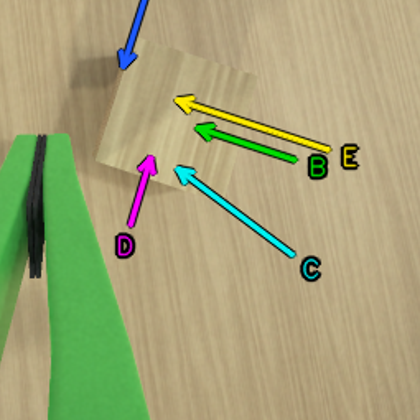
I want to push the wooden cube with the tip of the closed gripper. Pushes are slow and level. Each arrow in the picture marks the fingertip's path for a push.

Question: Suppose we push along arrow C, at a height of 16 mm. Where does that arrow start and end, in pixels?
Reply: From (292, 254) to (178, 169)

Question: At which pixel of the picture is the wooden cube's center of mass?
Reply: (166, 119)

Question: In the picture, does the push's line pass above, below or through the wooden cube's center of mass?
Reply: Below it

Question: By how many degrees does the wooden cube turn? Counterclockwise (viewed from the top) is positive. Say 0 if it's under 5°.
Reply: -24
